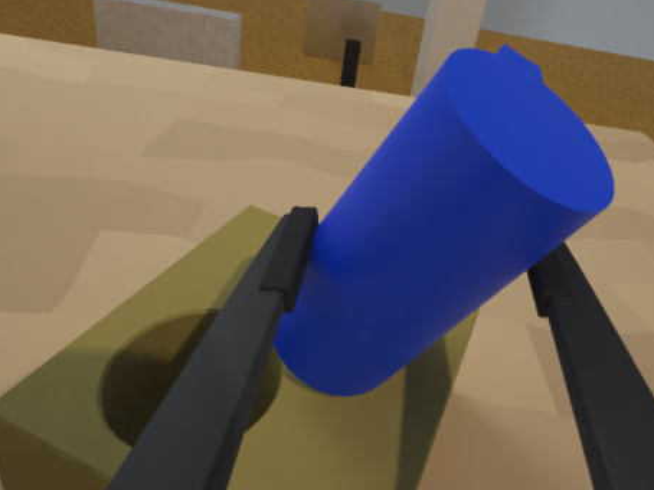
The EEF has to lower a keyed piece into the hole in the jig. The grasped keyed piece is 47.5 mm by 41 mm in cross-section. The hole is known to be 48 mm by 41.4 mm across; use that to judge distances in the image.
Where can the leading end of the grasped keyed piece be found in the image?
(338,319)

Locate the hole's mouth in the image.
(197,372)

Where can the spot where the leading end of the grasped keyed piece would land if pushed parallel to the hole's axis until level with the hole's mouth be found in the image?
(335,341)

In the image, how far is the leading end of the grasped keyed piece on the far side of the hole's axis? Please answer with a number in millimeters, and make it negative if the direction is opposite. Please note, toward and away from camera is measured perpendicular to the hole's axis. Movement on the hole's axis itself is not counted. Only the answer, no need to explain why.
9.5

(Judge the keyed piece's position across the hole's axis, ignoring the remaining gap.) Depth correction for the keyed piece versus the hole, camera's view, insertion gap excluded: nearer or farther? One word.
nearer

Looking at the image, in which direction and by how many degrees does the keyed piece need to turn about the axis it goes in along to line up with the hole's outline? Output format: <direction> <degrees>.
clockwise 19.1

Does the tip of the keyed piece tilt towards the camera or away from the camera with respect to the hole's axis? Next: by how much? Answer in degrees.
15.8 degrees away

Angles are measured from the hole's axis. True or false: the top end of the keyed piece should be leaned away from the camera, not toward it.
True

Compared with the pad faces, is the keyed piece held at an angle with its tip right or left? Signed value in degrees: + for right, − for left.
-31.3

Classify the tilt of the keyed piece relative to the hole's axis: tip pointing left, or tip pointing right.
left

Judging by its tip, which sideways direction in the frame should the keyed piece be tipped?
Right

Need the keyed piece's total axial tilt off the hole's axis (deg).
24.5
